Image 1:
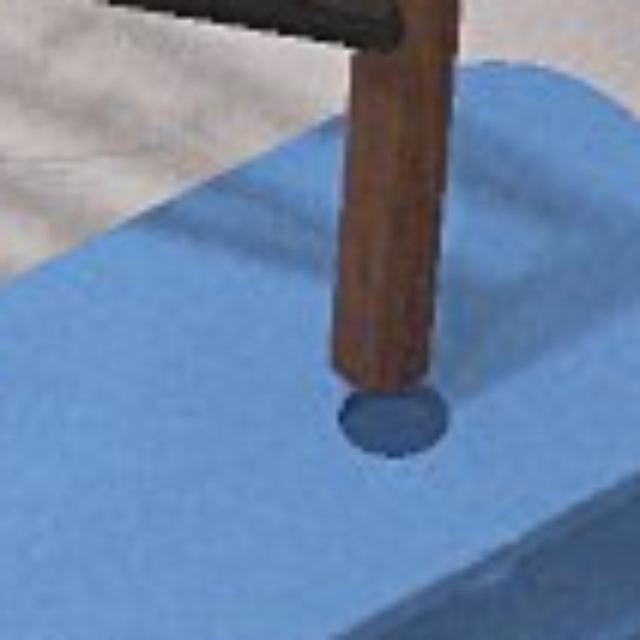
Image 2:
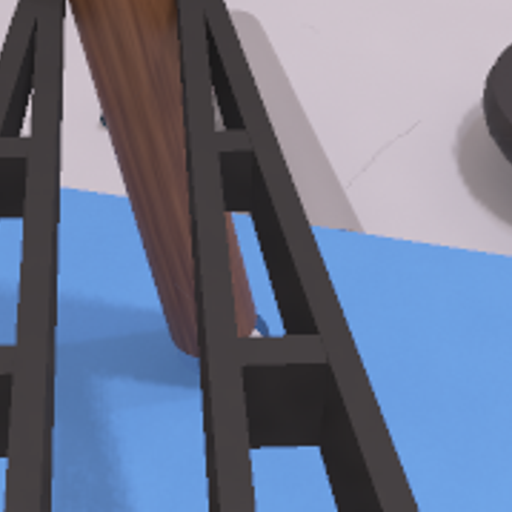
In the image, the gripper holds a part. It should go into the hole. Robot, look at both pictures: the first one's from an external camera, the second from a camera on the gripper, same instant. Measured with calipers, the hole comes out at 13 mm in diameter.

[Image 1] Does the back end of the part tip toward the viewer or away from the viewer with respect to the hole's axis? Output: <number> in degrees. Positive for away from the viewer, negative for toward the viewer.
+6.9
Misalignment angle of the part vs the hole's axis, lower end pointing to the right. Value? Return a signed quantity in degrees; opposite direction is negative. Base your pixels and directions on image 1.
-4.1
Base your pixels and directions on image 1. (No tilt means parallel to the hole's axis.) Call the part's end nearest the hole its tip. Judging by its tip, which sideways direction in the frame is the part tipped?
Left
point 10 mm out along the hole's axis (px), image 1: (394, 356)
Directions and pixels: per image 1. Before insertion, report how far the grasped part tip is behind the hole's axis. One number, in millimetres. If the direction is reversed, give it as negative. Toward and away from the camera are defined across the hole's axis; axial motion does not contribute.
+2.4
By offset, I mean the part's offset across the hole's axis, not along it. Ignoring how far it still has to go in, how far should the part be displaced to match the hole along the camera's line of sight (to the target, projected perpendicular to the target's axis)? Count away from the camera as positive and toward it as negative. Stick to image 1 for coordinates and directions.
-2.4 mm
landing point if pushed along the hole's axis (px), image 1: (379, 402)
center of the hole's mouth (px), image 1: (394, 417)
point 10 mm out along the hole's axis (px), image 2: (218, 285)
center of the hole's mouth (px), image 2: (222, 339)
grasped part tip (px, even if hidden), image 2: (214, 325)
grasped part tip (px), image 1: (378, 366)
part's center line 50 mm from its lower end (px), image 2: (129, 24)
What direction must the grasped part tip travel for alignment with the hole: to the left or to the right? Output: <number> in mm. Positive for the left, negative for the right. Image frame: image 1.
-1.8
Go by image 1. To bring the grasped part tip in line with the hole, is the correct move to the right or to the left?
right
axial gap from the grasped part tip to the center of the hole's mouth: 5.9 mm
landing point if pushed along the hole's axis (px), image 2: (216, 356)
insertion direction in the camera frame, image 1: [0.00, 0.74, 0.67]
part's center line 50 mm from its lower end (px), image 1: (408, 9)
